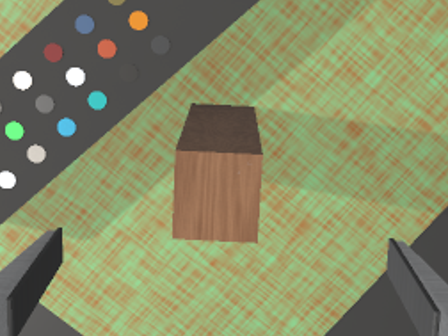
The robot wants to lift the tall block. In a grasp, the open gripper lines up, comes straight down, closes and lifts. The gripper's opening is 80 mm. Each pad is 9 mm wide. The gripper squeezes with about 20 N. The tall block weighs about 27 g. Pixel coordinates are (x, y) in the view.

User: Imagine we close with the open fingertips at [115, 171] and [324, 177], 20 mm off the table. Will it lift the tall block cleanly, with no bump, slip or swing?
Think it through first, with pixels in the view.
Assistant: Way in: clear.
The fingers overlap it by 42 mm from their tips.
Width at the pads: 25 mm
Once gripped, the pads press on it head-on.
Weight: about 27 g
Center of mass: [219, 162], 9 mm horizontally from the middle of where it's gripped
The pads can hold that.
Answer: Yes
